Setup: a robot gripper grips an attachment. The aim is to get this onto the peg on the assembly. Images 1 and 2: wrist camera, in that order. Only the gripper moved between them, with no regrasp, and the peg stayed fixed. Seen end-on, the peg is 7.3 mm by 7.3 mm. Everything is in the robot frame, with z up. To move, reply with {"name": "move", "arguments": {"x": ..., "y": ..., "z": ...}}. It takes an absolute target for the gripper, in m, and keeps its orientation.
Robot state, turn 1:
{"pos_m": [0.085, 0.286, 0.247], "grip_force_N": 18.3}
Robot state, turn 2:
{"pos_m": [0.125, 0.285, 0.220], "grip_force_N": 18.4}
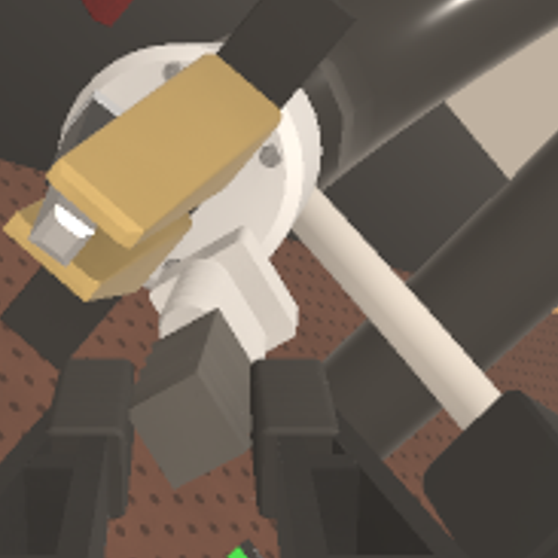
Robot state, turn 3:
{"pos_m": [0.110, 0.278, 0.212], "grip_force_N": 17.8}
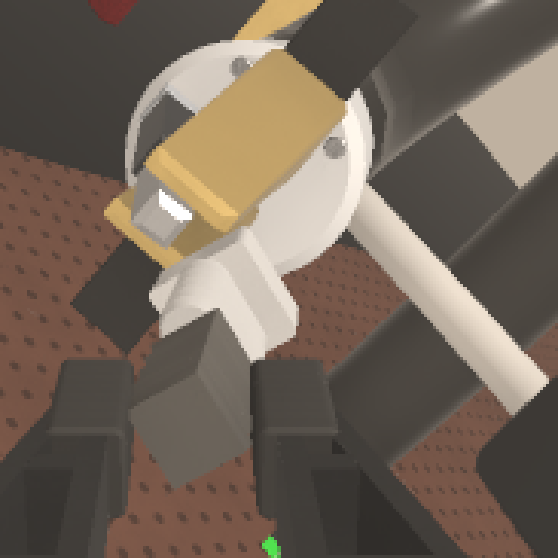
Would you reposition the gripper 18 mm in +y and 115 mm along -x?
{"name": "move", "arguments": {"x": -0.005, "y": 0.296, "z": 0.212}}
